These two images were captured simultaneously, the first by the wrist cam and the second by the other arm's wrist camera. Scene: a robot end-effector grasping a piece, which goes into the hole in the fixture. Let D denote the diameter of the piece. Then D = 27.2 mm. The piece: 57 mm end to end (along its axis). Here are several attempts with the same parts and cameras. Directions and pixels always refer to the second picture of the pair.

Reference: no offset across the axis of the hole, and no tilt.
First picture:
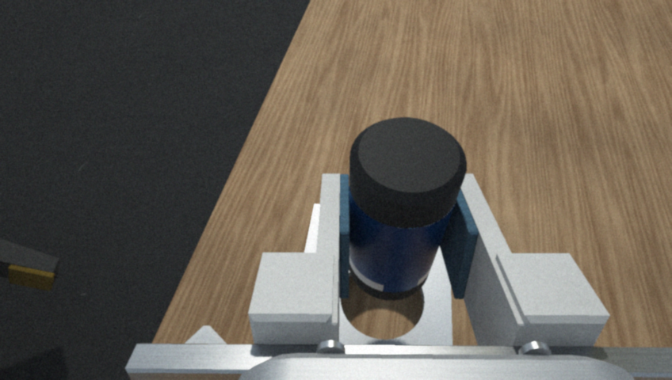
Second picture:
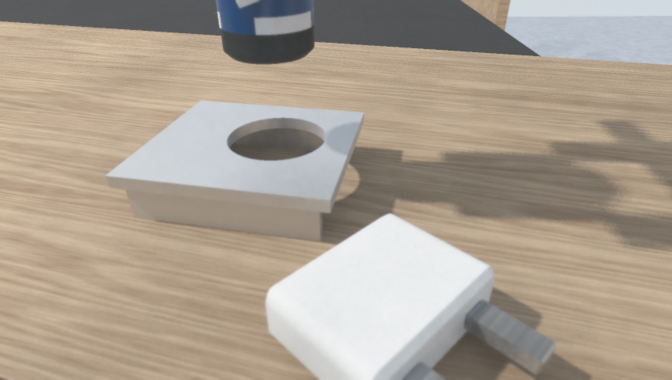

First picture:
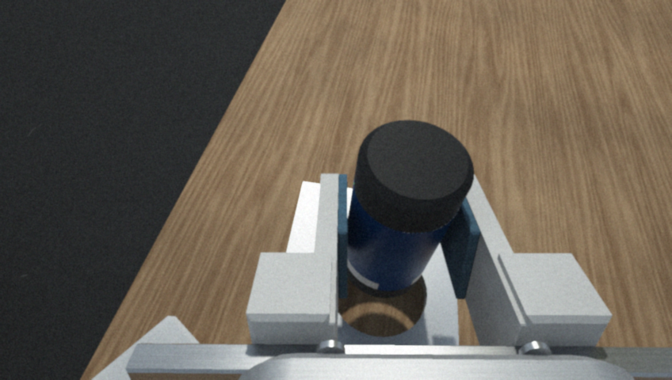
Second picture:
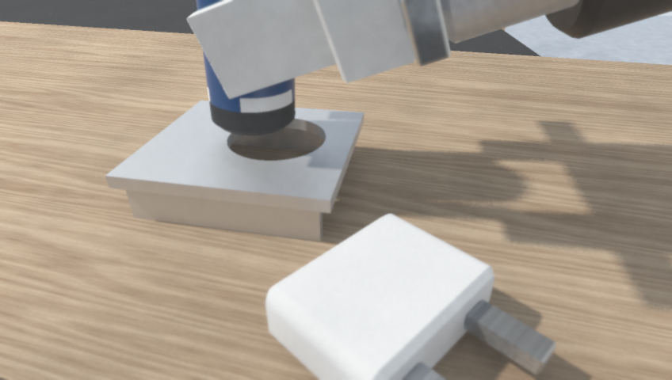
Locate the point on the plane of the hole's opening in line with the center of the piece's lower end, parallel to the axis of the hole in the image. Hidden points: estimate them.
(256, 136)
